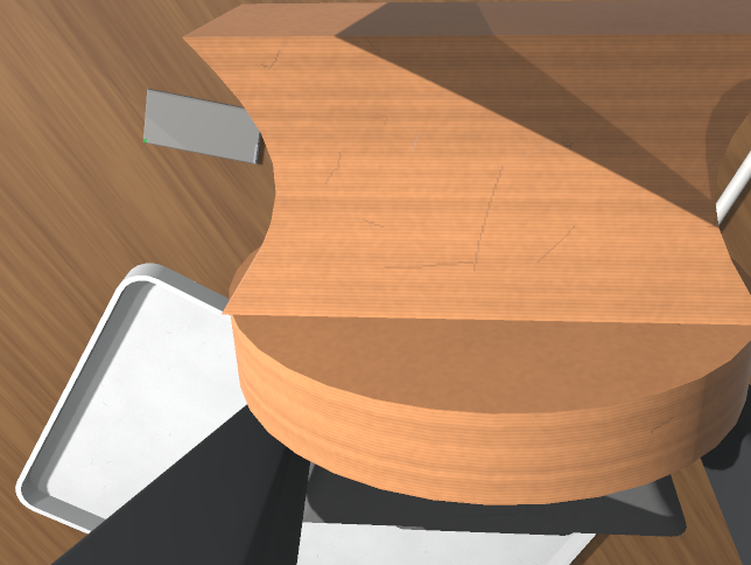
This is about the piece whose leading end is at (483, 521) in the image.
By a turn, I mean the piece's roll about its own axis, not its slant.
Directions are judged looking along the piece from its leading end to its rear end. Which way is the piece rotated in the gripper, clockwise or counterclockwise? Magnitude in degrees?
5 deg counterclockwise

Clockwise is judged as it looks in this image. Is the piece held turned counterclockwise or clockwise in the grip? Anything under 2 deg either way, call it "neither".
clockwise

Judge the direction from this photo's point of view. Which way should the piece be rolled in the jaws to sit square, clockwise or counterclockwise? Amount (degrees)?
5 deg counterclockwise
